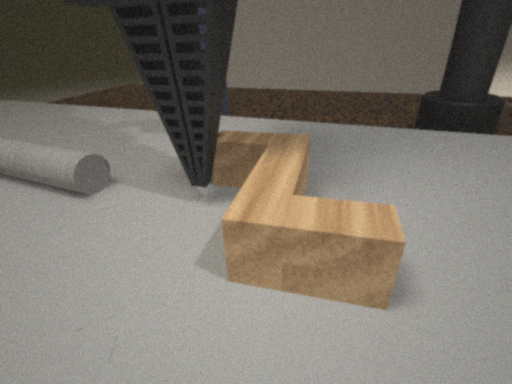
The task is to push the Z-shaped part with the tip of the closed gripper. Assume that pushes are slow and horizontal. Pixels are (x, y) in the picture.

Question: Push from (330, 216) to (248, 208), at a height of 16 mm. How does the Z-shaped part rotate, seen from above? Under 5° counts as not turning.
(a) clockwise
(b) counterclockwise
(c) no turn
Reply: a
